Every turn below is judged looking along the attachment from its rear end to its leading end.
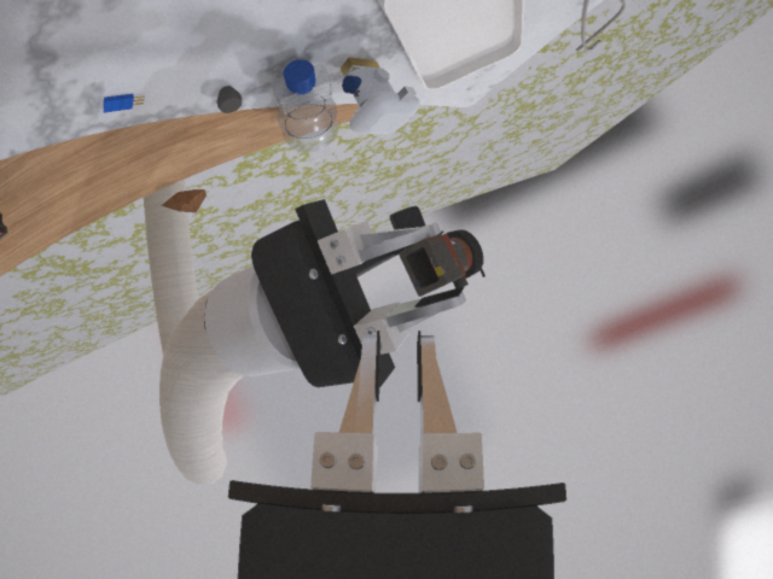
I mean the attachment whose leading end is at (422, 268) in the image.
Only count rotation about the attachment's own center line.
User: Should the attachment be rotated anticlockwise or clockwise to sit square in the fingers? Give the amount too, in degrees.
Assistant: anticlockwise, 9 deg
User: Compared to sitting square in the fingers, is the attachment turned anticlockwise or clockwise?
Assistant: clockwise
